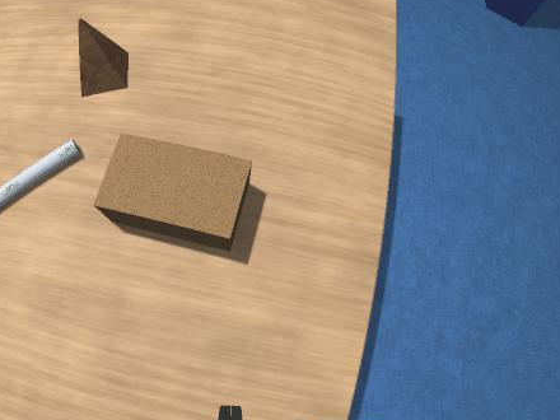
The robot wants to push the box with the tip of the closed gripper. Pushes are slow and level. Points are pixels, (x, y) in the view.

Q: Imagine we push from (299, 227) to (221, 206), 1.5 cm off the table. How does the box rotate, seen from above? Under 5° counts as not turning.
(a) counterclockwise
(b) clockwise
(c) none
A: c
